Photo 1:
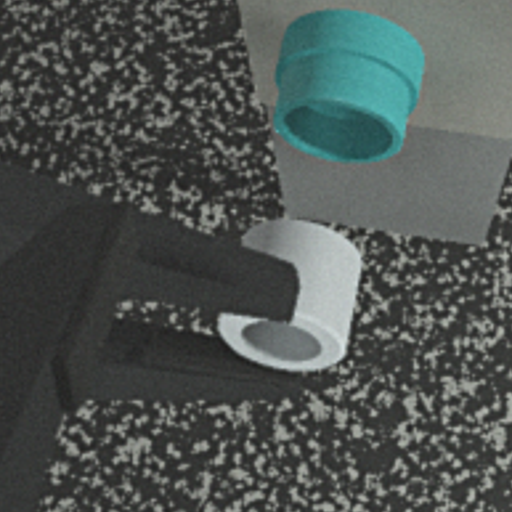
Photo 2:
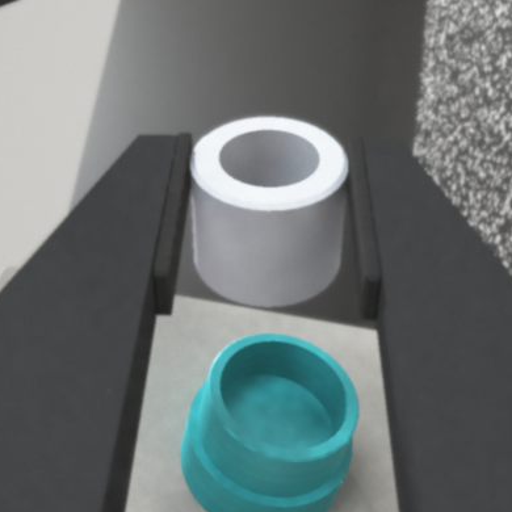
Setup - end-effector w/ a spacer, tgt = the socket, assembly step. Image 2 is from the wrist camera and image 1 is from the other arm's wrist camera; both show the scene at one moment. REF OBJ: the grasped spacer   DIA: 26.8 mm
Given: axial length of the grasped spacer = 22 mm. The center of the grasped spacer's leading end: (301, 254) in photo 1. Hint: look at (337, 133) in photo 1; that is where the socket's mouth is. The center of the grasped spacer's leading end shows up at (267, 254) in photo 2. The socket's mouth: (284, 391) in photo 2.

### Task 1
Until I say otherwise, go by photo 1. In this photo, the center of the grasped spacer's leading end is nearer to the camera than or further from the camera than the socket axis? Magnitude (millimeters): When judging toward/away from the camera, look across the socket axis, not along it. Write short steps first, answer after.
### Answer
Photo 1: leading end at (301, 254), socket at (337, 133)
Photo 2: leading end at (267, 254), socket at (284, 391)
Let g be the gap along the axis, d the offset away from photo 1's camera, and s the offset to the right in photo 1
s ≈ -2.6 mm
In photo 1 it looks 27.7 mm out along the axis: 0.88 g + 0.47 d = 27.7
In photo 2 it looks -11.1 mm across the axis (right is positive): 0.99 d - 0.13 s = -11.1
Solving: g = 37.6 mm, d = -11.6 mm
Answer: Nearer, 11.6 mm
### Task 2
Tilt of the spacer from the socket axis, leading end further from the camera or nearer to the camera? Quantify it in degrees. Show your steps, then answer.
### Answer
If it were straight, the spacer would be seen about 70° from end-on
It's seen about 58° from end-on
Its tail end leans 70 - 58 = 12° nearer to the camera, so its leading end points further from the camera
Answer: Further, 12 degrees
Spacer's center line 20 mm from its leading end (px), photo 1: (283, 334)
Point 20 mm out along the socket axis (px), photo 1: (323, 206)
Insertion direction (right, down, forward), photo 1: [0.16, -0.90, 0.40]
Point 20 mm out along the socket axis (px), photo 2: (307, 326)
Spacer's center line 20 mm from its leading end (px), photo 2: (269, 165)
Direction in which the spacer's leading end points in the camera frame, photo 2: [-0.01, 0.83, 0.55]
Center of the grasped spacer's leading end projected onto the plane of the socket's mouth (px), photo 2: (229, 386)
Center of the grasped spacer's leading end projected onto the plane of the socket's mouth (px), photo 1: (331, 108)
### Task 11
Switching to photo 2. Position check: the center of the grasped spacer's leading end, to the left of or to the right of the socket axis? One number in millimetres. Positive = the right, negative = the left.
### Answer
-11.3
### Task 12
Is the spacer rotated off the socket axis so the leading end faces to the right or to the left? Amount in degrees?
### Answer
Right, 11 degrees
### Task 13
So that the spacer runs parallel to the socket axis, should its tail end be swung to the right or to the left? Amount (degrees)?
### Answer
Right, 11 degrees
